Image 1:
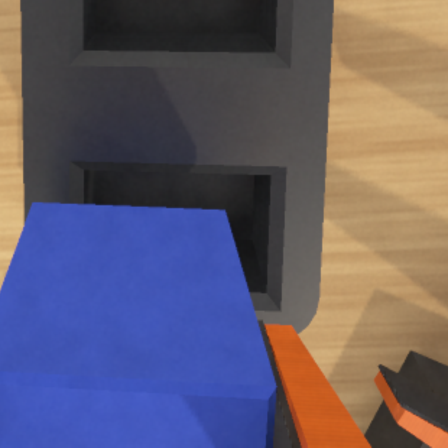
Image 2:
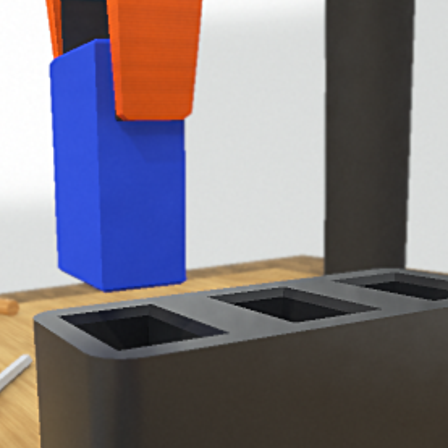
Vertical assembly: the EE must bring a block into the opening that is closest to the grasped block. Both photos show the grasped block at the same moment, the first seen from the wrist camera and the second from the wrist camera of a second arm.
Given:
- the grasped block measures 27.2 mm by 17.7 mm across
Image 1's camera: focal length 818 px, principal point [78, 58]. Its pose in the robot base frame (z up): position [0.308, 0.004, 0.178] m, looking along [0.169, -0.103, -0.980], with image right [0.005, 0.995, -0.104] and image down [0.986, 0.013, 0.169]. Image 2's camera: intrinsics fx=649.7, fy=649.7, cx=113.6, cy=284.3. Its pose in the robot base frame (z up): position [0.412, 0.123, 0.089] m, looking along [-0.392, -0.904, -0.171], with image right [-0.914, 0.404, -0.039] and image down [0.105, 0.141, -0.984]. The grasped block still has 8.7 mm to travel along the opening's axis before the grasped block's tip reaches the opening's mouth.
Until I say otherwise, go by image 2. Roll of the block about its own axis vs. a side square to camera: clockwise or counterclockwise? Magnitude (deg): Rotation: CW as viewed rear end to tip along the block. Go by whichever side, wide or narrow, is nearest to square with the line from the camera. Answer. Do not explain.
Counterclockwise, 23°

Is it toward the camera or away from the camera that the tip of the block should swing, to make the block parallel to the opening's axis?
Toward

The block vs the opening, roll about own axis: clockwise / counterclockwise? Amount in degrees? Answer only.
Clockwise, 1°

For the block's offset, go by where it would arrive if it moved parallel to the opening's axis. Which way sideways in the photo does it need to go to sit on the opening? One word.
right

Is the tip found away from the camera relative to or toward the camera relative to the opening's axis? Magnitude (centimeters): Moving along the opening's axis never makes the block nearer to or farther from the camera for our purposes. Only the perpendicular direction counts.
Away, 0.62 cm

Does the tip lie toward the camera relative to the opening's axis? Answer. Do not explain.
No

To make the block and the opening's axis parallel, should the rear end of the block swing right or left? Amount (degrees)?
Left, 1°
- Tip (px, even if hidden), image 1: [126, 262]
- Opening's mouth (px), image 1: [175, 236]
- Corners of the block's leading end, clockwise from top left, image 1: [38, 205], [218, 213], [213, 319], [37, 310]
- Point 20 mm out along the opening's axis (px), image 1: [177, 295]
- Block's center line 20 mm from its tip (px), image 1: [124, 332]
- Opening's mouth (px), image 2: [137, 324]
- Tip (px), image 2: [117, 277]
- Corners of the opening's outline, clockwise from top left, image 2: [68, 316], [147, 306], [215, 332], [123, 346]
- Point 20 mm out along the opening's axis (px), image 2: [133, 225]
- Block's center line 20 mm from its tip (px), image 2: [115, 181]
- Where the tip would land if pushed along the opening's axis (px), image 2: [119, 318]
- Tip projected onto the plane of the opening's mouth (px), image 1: [129, 239]
